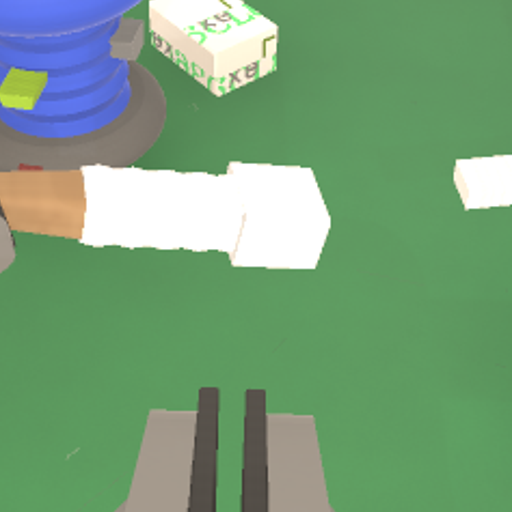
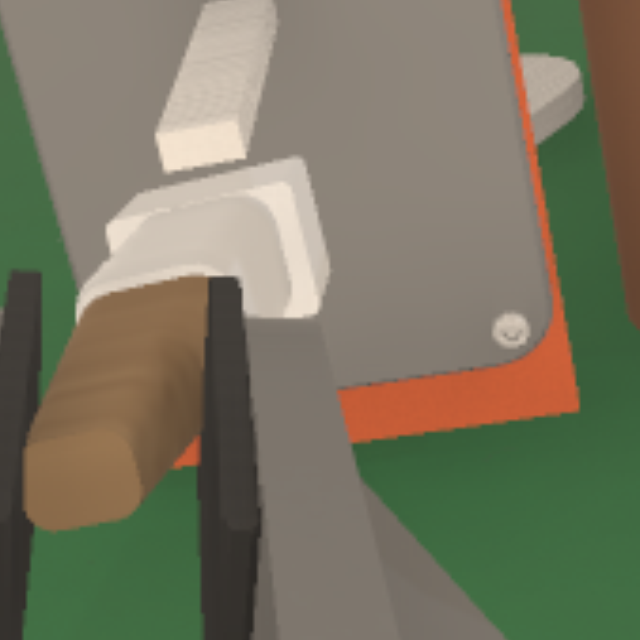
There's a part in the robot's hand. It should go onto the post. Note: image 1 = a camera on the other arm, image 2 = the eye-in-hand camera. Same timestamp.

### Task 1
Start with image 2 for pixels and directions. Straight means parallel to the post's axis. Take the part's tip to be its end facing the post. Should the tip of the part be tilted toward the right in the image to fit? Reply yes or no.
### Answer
no
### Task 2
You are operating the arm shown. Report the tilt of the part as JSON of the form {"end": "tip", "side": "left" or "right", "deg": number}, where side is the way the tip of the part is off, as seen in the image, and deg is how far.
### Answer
{"end": "tip", "side": "right", "deg": 5}
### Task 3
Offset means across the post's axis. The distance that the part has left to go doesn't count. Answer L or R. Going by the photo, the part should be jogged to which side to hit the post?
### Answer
L
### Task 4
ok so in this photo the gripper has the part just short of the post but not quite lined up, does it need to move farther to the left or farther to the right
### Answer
farther to the left
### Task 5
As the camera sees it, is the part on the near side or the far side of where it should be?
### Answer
the near side
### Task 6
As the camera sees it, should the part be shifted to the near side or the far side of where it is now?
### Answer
the far side
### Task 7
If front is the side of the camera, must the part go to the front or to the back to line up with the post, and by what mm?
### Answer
To the back, 4.2 mm.
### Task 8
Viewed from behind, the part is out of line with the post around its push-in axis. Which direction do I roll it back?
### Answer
Clockwise
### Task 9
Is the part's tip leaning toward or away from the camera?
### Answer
It's leaning away from the camera.
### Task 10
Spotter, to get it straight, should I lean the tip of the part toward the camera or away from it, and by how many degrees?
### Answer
Toward the camera, 13°
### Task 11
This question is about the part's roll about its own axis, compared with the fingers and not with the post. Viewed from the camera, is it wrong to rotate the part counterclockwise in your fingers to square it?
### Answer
Yes
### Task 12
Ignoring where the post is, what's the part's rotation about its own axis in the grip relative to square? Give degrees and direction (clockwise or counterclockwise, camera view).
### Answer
17° counterclockwise
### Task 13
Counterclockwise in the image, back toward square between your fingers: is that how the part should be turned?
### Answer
No
